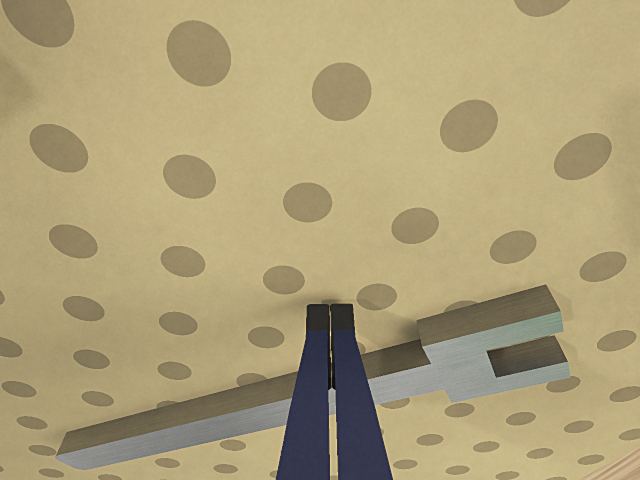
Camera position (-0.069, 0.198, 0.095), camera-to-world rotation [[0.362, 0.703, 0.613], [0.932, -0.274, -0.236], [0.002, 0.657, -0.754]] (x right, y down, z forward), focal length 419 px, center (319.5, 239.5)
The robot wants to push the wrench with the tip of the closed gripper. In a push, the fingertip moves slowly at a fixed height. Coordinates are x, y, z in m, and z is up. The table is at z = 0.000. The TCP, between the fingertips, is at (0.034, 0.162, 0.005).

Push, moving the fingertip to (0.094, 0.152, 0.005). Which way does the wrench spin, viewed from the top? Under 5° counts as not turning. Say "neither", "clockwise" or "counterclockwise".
clockwise

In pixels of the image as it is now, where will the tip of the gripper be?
(356, 400)

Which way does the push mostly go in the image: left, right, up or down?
down
